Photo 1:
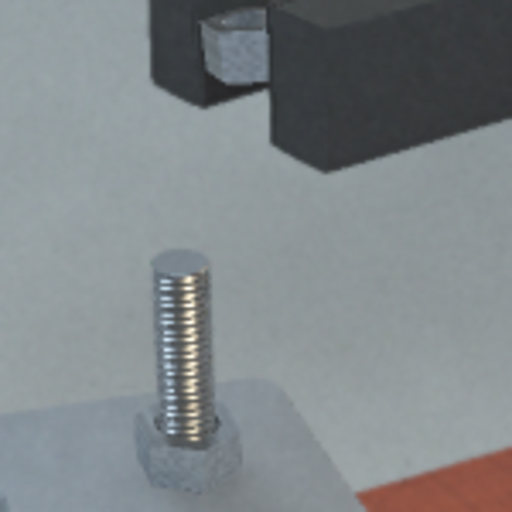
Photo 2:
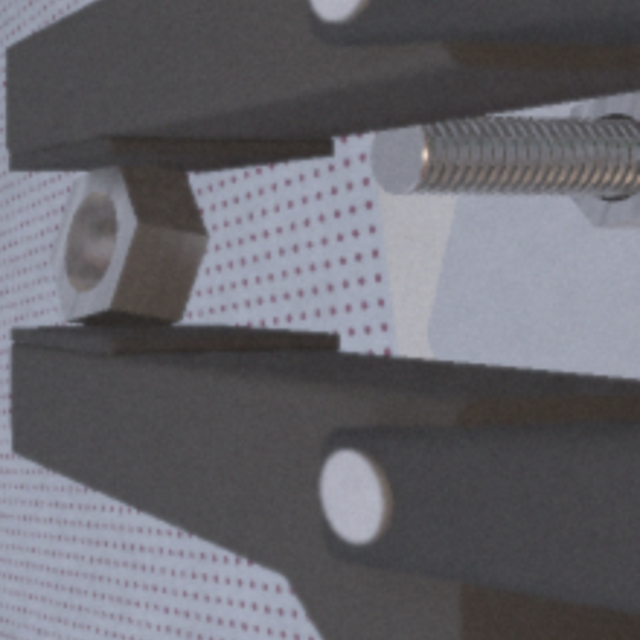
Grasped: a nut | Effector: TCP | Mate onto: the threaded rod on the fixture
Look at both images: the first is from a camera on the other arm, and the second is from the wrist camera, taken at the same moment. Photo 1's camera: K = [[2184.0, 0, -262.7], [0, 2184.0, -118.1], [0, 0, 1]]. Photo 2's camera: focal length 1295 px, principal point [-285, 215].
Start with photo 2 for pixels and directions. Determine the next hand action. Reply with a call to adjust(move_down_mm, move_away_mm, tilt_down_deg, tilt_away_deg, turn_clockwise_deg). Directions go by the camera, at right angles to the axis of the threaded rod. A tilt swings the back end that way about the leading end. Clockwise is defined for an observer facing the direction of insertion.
adjust(-9.2, 7.8, 10, 0, 0)
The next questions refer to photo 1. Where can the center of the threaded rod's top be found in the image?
[180, 261]
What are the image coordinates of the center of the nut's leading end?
[264, 69]
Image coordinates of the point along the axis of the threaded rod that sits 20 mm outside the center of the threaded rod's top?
[174, 125]
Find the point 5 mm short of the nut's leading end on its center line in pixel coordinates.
[259, 31]
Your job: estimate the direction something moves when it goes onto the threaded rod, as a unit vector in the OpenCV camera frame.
[0.10, 0.95, 0.30]
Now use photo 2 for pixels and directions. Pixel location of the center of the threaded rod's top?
[396, 155]
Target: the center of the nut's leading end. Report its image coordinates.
[161, 255]
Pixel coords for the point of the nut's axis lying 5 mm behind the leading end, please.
[109, 245]
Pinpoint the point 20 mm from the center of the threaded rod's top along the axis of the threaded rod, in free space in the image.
[207, 152]
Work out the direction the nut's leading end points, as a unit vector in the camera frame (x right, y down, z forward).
[0.97, 0.18, 0.19]
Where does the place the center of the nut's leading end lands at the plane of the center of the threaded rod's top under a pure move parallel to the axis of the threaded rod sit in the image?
[456, 253]
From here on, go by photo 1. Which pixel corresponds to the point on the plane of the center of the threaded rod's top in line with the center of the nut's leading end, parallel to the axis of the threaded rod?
[270, 273]
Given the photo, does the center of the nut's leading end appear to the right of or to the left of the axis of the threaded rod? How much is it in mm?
11.6 mm right
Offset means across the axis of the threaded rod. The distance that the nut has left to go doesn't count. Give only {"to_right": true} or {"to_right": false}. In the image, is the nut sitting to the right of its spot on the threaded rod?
{"to_right": true}
